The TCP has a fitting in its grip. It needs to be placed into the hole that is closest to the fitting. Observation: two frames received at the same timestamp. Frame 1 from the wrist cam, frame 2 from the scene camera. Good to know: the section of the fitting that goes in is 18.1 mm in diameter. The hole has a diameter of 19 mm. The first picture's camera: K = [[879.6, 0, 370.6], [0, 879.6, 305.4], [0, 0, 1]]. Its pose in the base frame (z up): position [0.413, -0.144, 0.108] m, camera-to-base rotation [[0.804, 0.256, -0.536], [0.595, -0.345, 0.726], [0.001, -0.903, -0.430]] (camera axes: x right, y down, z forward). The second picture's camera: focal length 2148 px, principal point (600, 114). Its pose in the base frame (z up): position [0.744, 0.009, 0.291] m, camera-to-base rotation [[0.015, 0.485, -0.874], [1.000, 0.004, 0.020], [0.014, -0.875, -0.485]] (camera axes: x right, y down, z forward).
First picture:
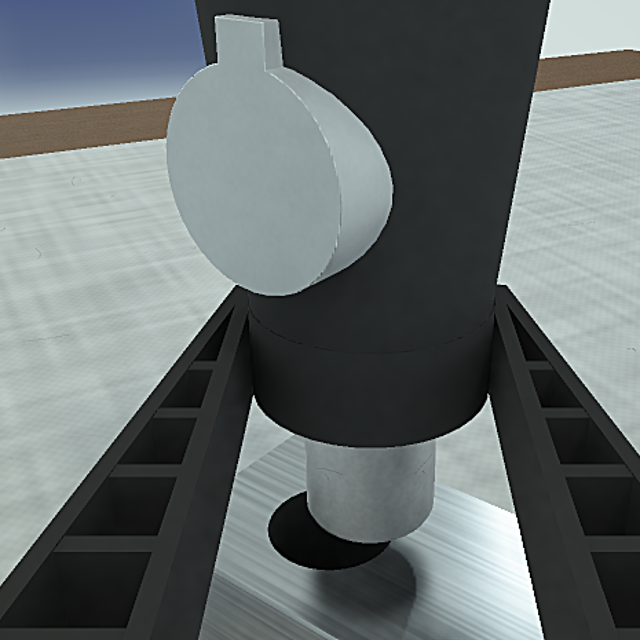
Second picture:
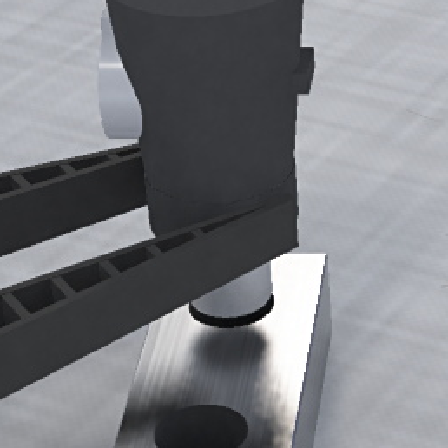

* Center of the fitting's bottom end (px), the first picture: (370, 502)
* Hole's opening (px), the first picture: (331, 525)
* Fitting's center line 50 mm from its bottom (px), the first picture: (371, 164)
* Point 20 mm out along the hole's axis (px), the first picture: (328, 412)
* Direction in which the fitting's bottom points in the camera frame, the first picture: [0.00, 0.90, 0.43]
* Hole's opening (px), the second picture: (231, 303)
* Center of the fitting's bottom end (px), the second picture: (230, 294)
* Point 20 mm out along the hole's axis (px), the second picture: (225, 227)
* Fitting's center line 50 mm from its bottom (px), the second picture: (214, 93)
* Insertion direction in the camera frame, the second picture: [-0.01, 0.87, 0.48]
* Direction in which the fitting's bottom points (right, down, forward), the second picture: [-0.02, 0.87, 0.49]
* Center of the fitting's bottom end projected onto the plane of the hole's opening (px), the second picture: (232, 320)
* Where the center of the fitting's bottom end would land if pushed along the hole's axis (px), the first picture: (370, 539)
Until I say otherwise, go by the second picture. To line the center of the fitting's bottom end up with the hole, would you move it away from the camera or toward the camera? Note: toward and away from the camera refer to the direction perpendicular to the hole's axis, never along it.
Away
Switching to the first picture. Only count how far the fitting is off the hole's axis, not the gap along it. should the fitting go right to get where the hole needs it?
no
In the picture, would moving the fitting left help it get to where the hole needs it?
Yes
